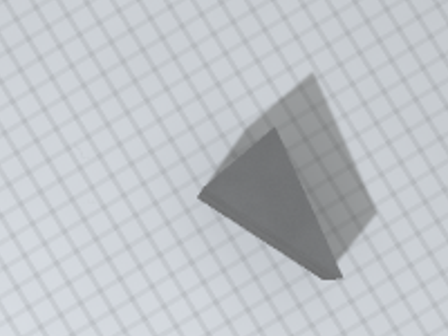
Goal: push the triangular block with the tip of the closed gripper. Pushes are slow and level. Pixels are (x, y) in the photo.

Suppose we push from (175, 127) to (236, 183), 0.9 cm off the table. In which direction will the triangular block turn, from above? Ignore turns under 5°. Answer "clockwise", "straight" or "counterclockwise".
straight
